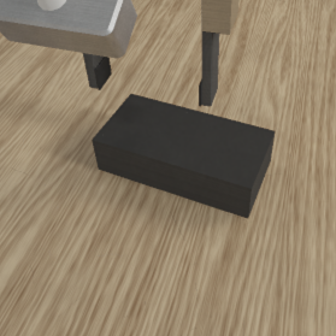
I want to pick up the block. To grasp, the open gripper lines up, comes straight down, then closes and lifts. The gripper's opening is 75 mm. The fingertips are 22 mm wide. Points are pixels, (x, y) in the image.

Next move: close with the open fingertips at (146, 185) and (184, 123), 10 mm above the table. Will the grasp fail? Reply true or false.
false
